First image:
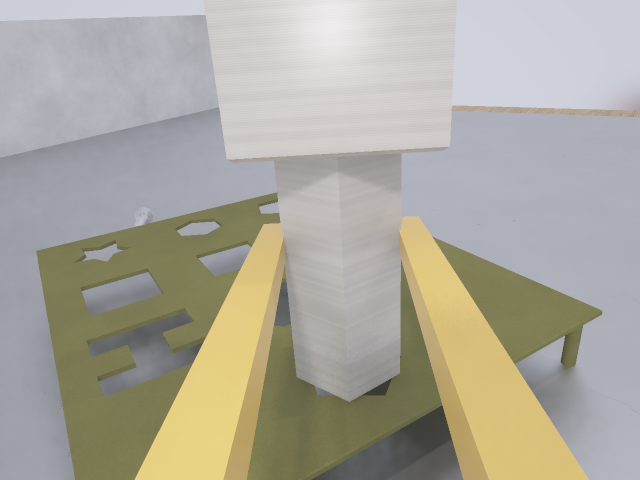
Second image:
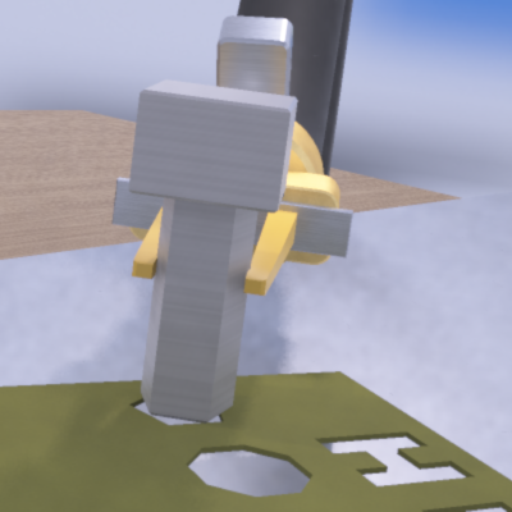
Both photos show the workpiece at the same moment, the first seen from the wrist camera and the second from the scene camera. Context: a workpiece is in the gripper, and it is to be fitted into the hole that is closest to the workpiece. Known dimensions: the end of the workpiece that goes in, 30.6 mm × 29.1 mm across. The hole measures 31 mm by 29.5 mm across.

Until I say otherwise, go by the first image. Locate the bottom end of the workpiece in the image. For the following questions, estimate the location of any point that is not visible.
(347, 367)
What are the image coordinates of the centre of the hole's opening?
(352, 365)
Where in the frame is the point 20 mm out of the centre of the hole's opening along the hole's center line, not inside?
(349, 310)
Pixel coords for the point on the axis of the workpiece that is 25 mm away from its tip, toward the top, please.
(344, 297)
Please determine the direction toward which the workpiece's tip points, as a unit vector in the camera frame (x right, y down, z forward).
[0.06, 0.91, 0.41]
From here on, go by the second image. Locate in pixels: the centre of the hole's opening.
(179, 407)
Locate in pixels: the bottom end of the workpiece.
(183, 406)
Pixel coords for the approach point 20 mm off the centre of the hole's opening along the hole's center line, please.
(186, 348)
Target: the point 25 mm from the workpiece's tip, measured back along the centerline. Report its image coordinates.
(193, 332)
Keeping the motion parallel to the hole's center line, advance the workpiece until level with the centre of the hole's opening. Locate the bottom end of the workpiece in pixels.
(183, 407)
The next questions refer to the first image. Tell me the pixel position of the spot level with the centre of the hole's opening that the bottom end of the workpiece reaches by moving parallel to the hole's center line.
(347, 368)
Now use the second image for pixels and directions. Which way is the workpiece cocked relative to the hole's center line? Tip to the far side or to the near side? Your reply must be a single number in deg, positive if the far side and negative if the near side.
0.0
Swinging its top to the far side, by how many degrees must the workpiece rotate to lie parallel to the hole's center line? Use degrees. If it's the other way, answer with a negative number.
0.0
